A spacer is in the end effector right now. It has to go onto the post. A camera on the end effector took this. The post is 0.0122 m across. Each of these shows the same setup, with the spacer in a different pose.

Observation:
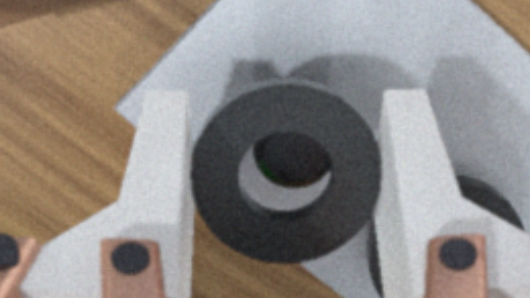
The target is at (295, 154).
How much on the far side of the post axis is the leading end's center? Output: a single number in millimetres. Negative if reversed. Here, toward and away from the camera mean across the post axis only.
1.4
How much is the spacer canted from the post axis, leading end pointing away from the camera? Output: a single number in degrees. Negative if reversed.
4
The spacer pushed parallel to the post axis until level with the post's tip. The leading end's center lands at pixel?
(284, 164)

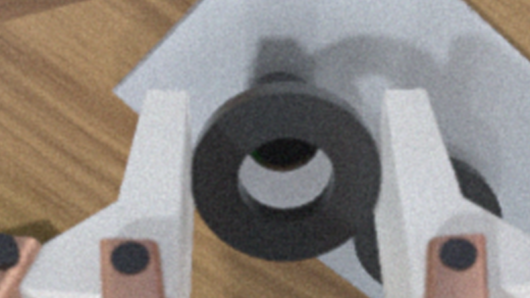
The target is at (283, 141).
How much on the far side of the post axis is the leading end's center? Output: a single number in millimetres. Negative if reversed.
0.0
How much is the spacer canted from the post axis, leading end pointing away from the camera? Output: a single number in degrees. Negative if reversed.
0
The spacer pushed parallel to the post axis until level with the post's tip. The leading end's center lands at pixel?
(283, 141)

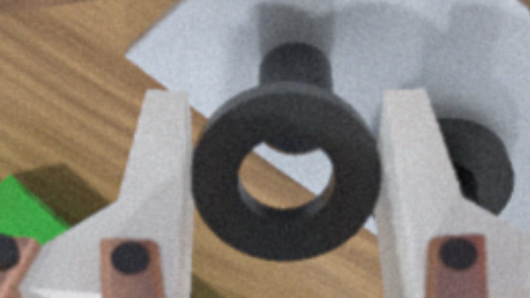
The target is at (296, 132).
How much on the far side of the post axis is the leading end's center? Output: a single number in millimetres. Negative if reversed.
-0.1
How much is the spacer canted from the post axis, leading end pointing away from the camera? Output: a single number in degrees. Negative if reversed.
16
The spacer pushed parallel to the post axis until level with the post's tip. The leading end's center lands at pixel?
(285, 131)

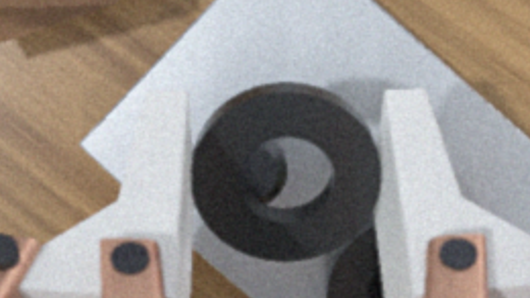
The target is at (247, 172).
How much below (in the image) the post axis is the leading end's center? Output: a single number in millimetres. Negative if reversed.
-1.7
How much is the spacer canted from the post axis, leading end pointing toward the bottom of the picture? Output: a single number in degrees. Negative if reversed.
-15
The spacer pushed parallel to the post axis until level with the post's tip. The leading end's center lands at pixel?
(283, 161)

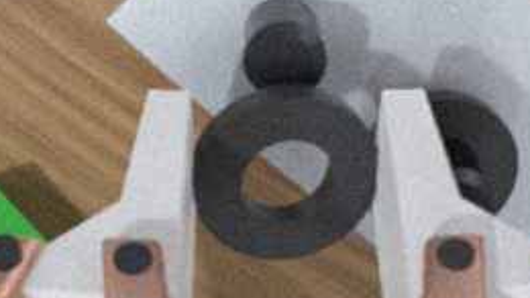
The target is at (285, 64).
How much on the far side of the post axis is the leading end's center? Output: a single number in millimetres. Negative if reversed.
14.7
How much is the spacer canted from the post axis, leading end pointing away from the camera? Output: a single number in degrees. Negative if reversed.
-6
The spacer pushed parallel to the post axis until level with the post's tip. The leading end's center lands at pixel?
(281, 158)

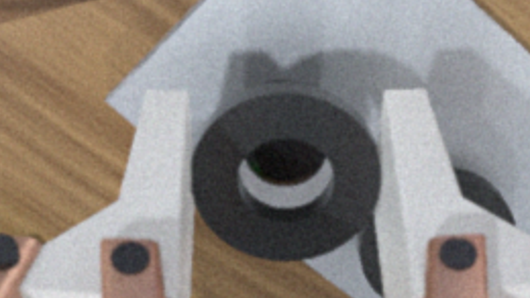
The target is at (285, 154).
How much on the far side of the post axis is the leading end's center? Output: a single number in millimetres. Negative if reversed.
1.7
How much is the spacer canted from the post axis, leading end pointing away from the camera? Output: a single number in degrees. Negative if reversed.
0
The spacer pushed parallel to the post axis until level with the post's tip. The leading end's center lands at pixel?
(285, 165)

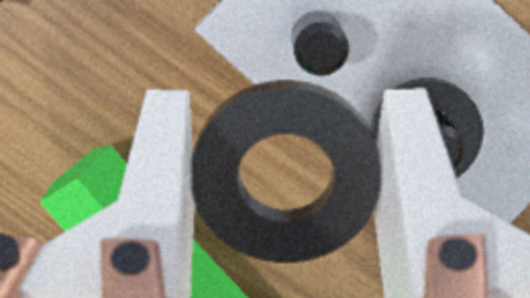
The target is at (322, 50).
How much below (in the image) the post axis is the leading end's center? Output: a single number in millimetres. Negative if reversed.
2.5
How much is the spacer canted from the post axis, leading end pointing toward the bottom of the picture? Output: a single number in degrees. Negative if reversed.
-2
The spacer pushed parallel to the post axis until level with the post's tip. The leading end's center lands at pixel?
(274, 62)

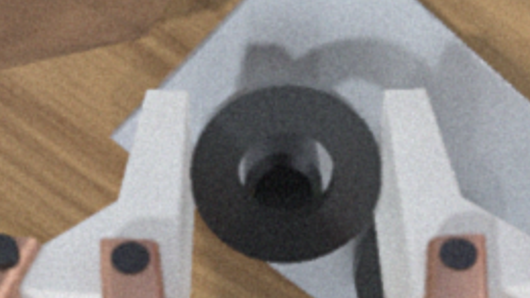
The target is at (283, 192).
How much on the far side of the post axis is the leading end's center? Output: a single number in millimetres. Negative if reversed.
-6.9
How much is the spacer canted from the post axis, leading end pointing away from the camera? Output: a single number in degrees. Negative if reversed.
7
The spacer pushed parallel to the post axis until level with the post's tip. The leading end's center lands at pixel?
(284, 151)
